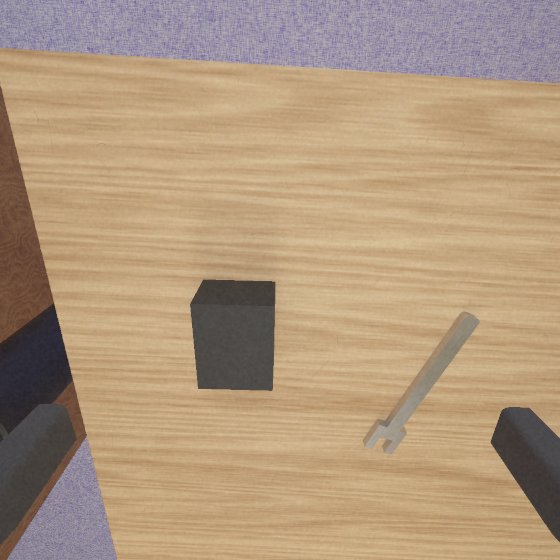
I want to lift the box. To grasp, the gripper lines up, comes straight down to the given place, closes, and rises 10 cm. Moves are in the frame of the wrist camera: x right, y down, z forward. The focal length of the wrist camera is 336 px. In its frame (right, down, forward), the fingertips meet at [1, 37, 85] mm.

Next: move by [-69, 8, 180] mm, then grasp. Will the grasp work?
No.

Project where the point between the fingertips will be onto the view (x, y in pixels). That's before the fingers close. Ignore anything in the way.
[193, 337]

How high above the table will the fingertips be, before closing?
21 mm

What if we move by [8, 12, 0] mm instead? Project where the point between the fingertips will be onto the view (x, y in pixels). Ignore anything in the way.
[315, 472]

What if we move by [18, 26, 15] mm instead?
[342, 491]

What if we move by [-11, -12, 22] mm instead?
[247, 357]

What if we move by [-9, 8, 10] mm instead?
[251, 436]
